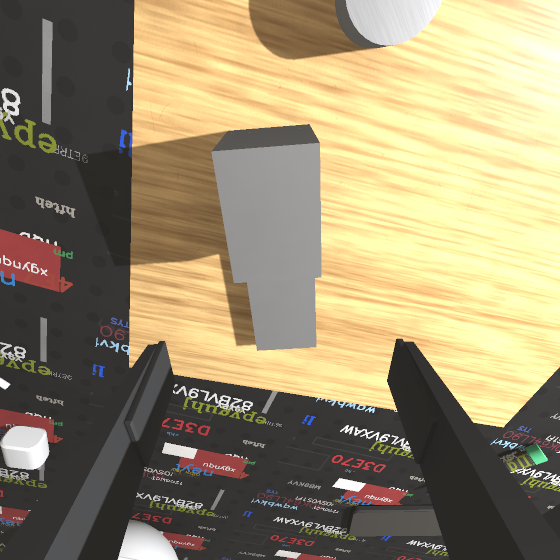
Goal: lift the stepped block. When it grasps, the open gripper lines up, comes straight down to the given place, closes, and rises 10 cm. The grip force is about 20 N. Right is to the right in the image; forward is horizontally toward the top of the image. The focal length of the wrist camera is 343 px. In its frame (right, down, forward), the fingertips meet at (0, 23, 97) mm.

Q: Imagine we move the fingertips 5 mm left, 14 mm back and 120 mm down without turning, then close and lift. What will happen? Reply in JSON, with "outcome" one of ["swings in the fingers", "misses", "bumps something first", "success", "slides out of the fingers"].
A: {"outcome": "success"}

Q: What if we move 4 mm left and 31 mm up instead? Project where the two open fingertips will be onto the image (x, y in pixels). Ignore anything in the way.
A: (109, 473) and (411, 470)

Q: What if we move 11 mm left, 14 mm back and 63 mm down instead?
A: (189, 284) and (323, 282)
